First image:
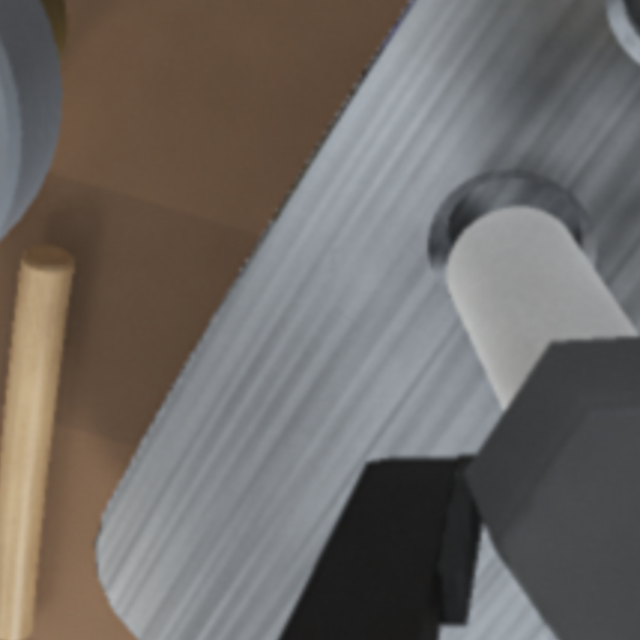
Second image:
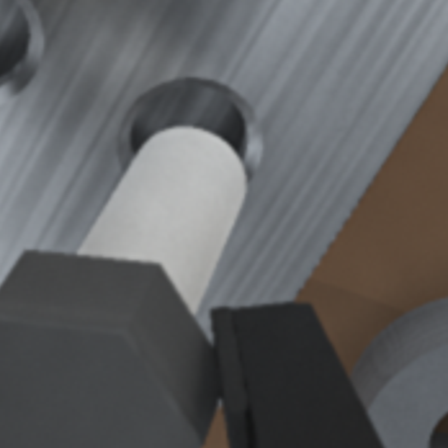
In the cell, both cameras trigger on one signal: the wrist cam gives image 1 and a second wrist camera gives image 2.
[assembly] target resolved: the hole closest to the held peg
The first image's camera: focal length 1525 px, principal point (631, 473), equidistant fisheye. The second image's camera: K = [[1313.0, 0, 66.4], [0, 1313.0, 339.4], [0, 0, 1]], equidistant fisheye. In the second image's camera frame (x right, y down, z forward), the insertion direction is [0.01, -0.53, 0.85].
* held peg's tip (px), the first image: (512, 269)
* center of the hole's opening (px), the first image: (512, 248)
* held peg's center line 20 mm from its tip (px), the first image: (562, 356)
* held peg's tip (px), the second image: (189, 179)
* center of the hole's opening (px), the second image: (190, 145)
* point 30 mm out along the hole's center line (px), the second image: (211, 261)
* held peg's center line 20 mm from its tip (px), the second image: (147, 261)
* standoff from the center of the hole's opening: 7.6 mm
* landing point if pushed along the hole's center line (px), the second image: (185, 153)
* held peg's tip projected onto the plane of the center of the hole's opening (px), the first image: (518, 239)

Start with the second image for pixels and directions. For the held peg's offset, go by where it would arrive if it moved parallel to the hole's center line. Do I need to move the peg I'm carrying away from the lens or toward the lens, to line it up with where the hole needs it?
I need to move it toward the lens.

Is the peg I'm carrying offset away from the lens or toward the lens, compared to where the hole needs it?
It's offset away from the lens.

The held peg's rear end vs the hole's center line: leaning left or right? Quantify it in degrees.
left, 17 degrees
